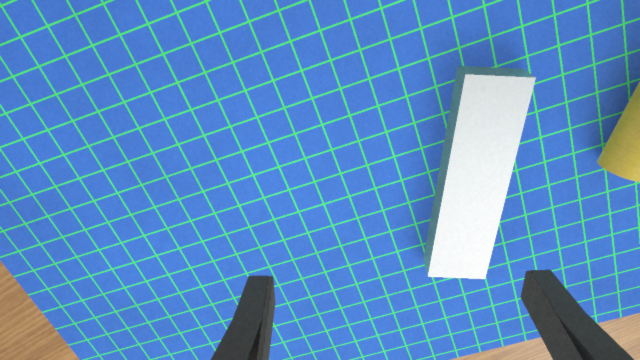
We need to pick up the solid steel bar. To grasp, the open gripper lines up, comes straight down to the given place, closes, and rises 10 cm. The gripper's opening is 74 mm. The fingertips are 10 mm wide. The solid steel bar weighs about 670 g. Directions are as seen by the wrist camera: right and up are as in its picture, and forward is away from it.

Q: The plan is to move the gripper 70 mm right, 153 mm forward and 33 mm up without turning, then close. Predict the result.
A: It's held firmly, and lifts cleanly.
